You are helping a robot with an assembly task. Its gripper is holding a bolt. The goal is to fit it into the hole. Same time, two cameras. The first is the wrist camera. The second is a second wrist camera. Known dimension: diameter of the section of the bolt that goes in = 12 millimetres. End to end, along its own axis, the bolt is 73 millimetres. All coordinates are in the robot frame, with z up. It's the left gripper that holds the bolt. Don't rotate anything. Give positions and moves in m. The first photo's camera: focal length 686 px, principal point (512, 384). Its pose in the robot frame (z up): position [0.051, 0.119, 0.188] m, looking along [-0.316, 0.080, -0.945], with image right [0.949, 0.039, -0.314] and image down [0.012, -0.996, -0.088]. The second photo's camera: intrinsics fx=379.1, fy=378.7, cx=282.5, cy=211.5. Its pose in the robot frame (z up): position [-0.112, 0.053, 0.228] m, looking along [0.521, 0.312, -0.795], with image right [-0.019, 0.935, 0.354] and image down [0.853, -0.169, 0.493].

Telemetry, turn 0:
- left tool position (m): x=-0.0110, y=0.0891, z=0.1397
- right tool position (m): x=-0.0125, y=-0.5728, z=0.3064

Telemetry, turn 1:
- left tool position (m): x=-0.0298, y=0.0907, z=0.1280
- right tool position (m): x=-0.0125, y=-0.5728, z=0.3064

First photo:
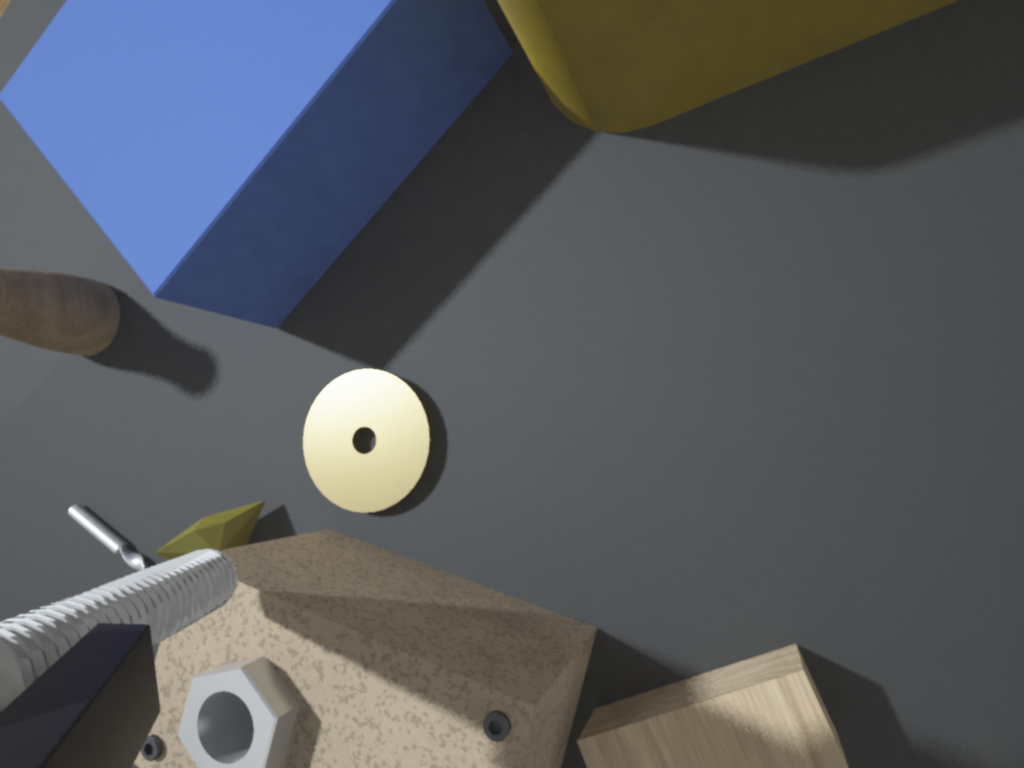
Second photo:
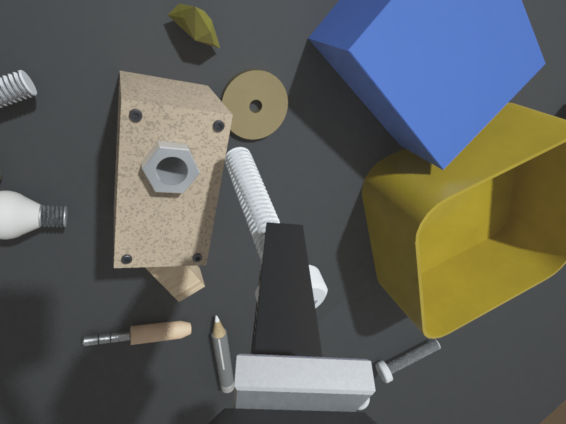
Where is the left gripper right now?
x=-0.0298, y=0.0907, z=0.1280
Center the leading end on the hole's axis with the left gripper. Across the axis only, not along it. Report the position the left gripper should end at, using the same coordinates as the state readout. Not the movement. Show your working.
Now at x=-0.0298, y=0.0907, z=0.1280
Move by x=0.0039, y=-0.0279, z=0.0000
x: -0.0298 + 0.0039 = -0.0259
y: 0.0907 - 0.0279 = 0.0628
z: 0.1280 + 0.0000 = 0.1280
Answer: x=-0.0259, y=0.0628, z=0.1280
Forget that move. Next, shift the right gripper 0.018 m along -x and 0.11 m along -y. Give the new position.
x=-0.0305, y=-0.6828, z=0.3064
